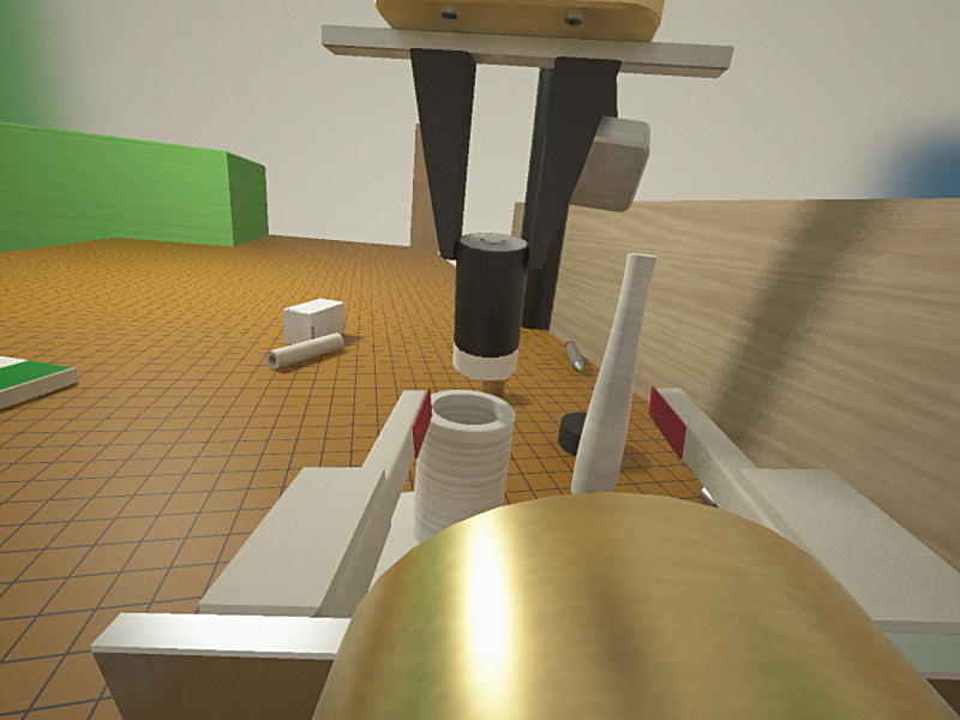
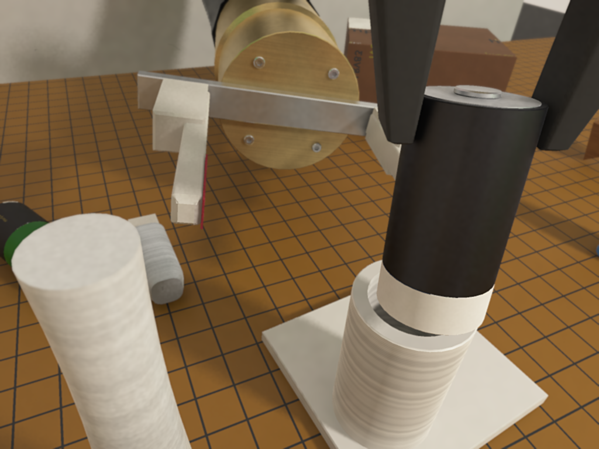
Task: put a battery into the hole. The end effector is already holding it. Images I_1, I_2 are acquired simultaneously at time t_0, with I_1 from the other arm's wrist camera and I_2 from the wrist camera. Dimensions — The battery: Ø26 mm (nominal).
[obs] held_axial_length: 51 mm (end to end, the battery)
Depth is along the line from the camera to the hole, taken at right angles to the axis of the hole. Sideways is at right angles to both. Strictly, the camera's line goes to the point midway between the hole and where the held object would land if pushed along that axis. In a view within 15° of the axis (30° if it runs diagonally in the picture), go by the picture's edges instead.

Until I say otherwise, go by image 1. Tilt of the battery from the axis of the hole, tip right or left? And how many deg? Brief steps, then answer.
Tip at (484, 364)
50 mm back along its center line: (493, 241)
If it were straight, that would be at (499, 237)
The difference has a component of 5.2 px left
At about 2.77 px/mm, that's 5.2 / 2.77 = 1.9 mm
Its tail end leans asin(1.9 / 50) = 2° that way, so its tip points right
=> right, 2°

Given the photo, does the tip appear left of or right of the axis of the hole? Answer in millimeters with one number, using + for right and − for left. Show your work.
Tip at (484, 364), hole at (467, 408)
Gap along the axis ≈ 14.0 mm
Pushed straight in, it lands at (481, 395)
Its miss has a component of 11.9 px right
Scale that way ≈ 2.48 px/mm
Offset = 11.9 / 2.48 = 4.8 mm
=> +4.8

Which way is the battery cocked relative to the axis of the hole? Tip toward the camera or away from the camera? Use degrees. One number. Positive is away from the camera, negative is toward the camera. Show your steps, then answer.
If it were straight, the battery would be seen about 71° from end-on
It's seen about 60° from end-on
Its tail end leans 71 - 60 = 11° toward the camera, so its tip points away from the camera
=> +11

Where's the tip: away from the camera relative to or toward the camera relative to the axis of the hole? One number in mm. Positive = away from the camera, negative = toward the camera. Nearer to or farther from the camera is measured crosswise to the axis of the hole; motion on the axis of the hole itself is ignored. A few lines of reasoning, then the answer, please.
Image 1: tip at (484, 364), hole at (467, 408)
Image 2: tip at (428, 302), hole at (414, 298)
Let g be the gap along the axis, d the offset away from image 1's camera, and s the offset to the right in image 1
s ≈ 4.8 mm
In image 1 it looks 18.5 mm out along the axis: 0.91 g + 0.42 d - 0.01 s = 18.5
In image 2 it looks 0.4 mm out along the axis: 0.72 g - 0.58 d - 0.37 s = 0.4
Solving: g = 14.1 mm, d = 13.7 mm
=> +13.7
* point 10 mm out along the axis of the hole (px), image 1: (470, 384)
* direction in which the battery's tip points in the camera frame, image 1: [-0.06, 0.87, 0.50]
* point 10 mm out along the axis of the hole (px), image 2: (422, 274)
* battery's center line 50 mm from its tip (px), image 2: (476, 95)
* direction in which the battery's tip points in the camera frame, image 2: [-0.06, 0.90, 0.43]
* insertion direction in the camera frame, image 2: [-0.05, 0.79, 0.61]
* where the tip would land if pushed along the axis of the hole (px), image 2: (416, 338)

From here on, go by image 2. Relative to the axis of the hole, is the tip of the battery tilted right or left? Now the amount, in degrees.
right, 5°

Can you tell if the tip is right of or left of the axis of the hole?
right
